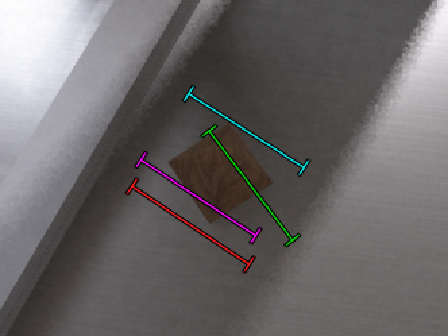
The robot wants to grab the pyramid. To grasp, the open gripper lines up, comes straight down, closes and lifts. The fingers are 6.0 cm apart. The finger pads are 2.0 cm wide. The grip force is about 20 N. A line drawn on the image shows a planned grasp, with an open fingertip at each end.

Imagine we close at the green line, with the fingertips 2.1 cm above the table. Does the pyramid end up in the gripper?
Yes.
